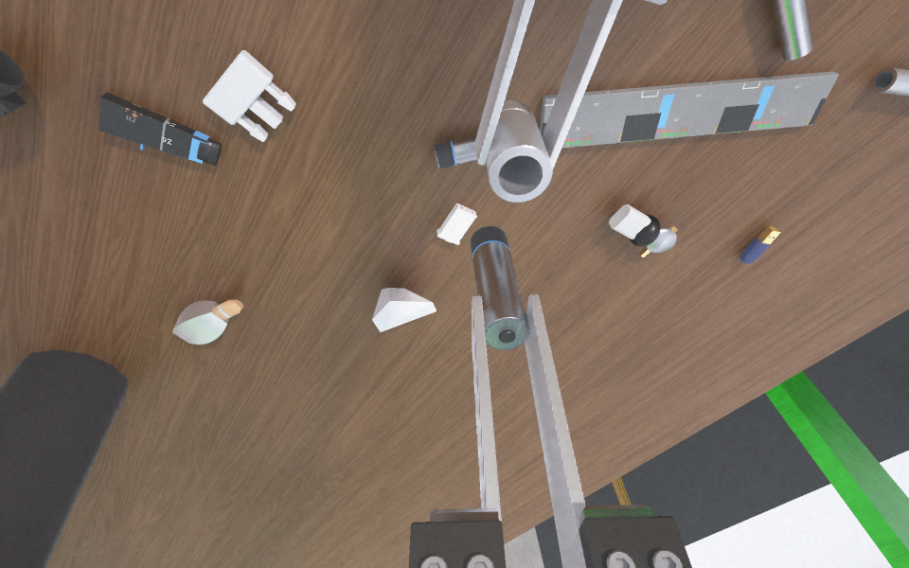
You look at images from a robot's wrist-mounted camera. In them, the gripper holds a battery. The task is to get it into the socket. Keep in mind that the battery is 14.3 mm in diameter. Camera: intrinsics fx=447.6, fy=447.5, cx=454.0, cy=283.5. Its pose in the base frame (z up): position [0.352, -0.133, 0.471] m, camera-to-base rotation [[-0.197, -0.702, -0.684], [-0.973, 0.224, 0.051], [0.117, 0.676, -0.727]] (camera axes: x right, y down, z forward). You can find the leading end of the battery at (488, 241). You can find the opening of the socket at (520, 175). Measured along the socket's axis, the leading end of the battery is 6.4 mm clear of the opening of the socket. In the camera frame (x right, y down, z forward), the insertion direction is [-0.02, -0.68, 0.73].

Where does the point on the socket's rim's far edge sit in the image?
(523, 194)
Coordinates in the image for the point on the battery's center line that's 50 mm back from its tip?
(506, 335)
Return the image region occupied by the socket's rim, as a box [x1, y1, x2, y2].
[498, 155, 542, 195]
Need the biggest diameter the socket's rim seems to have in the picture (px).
45 px
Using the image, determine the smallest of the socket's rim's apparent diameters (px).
38 px
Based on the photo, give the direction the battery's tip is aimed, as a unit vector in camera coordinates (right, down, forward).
[-0.05, -0.64, 0.77]
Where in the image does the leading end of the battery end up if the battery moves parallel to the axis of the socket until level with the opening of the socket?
(487, 231)
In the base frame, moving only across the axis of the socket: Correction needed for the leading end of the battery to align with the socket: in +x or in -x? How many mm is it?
+x, 22 mm
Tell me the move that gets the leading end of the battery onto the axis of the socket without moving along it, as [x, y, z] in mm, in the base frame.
[21.9, -15.4, 1.1]
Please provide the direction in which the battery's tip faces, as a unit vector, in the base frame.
[-0.06, -0.05, -1.00]
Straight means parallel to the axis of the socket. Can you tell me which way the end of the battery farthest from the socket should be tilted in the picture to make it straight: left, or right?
Left
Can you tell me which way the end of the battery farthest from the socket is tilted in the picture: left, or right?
Right
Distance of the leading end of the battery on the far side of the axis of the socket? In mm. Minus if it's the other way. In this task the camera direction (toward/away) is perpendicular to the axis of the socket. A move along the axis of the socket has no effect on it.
22
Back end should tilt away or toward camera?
away
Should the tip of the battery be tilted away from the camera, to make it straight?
No
